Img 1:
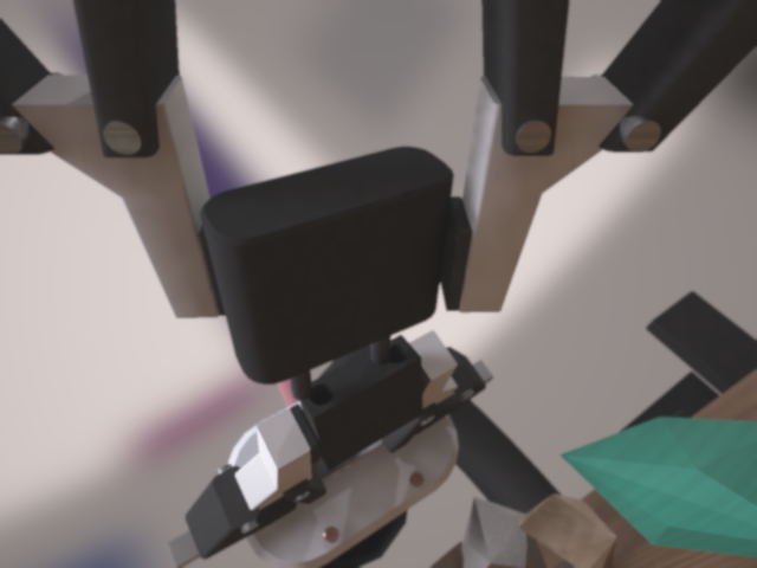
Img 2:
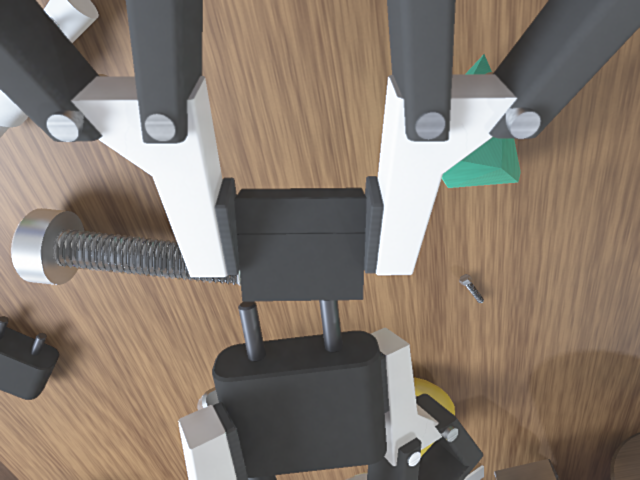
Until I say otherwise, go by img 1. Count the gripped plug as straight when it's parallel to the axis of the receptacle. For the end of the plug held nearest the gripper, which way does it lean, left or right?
right
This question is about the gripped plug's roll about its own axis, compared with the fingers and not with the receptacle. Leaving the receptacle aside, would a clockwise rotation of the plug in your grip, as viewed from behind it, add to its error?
No
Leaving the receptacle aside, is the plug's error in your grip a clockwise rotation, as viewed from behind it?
No
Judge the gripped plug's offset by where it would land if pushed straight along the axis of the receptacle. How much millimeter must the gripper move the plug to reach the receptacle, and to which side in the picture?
3.7 mm to the right
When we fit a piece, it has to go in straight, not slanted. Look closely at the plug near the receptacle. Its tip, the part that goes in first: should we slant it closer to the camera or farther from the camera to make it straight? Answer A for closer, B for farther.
B
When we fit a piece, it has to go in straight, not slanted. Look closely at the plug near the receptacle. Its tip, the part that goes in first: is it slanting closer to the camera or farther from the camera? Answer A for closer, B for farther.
A
